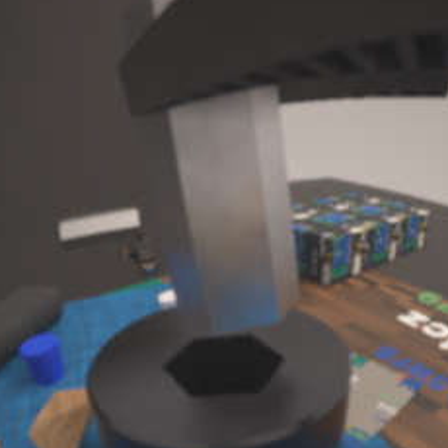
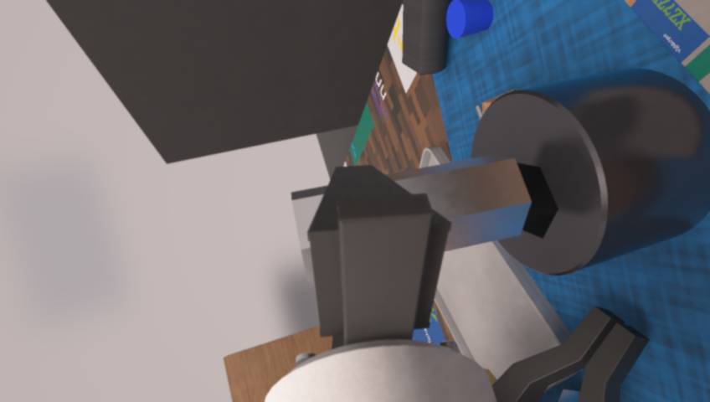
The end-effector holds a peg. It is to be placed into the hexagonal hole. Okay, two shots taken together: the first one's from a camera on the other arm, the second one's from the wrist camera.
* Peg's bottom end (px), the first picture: (239, 304)
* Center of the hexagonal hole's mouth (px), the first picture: (223, 362)
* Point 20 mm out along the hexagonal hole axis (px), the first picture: (218, 296)
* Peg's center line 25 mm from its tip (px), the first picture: (225, 217)
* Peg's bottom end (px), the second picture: (505, 193)
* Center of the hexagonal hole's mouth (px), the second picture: (526, 199)
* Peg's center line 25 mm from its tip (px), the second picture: (445, 205)
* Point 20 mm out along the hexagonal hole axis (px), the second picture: (485, 210)
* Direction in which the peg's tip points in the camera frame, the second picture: [0.97, -0.19, 0.14]
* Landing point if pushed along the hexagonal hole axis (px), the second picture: (534, 185)
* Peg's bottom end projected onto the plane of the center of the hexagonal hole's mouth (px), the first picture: (241, 348)
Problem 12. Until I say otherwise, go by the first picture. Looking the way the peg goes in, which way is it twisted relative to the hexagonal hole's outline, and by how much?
Counterclockwise, 3°
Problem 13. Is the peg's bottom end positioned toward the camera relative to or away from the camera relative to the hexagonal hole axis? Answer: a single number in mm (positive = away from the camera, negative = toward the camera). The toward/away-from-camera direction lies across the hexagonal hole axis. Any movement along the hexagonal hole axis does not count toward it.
7.0
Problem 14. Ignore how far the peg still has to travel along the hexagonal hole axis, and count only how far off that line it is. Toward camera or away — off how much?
7.0 mm away from the camera.
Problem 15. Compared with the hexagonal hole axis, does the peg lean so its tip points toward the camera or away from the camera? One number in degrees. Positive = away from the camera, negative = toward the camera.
-1
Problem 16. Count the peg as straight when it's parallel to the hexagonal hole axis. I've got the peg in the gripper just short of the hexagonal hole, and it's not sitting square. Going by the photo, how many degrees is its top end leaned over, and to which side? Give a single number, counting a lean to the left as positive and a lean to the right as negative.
7°
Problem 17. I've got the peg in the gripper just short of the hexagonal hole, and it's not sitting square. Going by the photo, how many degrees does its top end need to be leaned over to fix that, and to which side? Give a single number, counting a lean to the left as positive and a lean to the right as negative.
-7°
